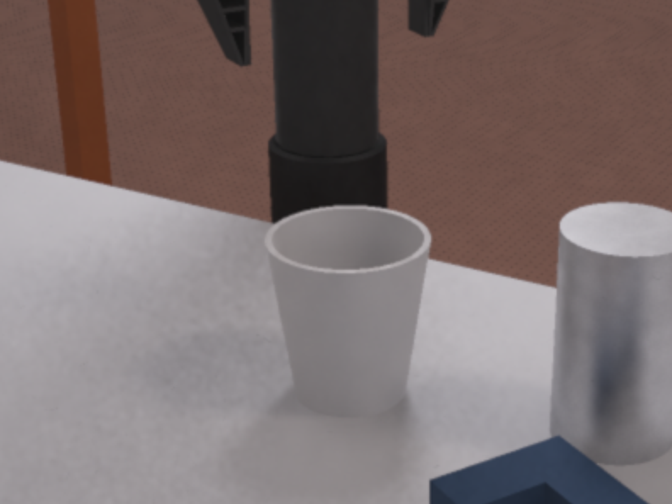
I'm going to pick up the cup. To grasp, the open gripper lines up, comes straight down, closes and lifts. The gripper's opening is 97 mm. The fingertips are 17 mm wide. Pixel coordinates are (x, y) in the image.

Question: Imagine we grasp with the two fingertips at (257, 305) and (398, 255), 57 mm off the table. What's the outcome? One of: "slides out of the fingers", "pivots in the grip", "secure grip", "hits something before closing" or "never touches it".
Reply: secure grip
